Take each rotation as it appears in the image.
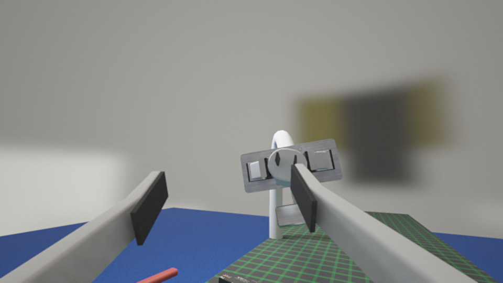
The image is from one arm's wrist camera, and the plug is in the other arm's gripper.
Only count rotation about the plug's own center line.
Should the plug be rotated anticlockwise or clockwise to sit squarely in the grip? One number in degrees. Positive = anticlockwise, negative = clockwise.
19.4
